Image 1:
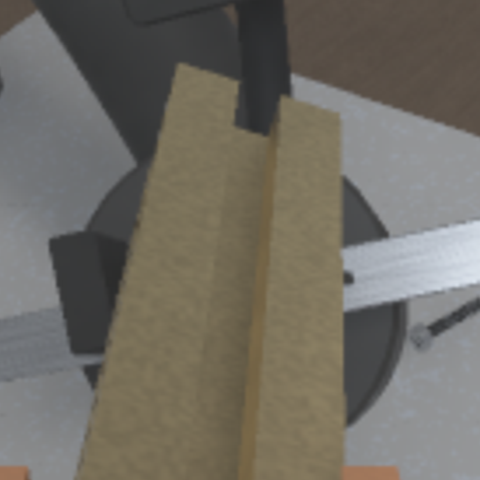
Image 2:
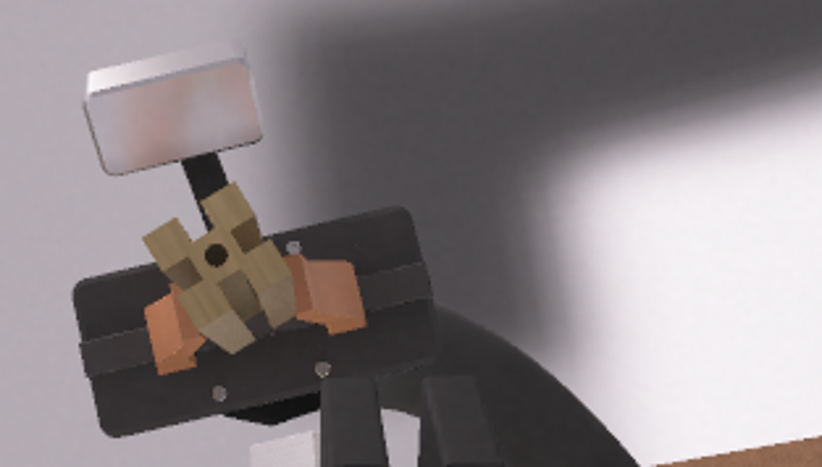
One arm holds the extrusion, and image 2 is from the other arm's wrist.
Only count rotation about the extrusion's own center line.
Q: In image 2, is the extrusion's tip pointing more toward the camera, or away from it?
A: Toward
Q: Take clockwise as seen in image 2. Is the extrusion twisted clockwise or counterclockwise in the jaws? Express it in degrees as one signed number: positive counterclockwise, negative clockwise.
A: 18
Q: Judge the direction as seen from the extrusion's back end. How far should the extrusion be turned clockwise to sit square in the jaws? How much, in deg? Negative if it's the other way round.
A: -18
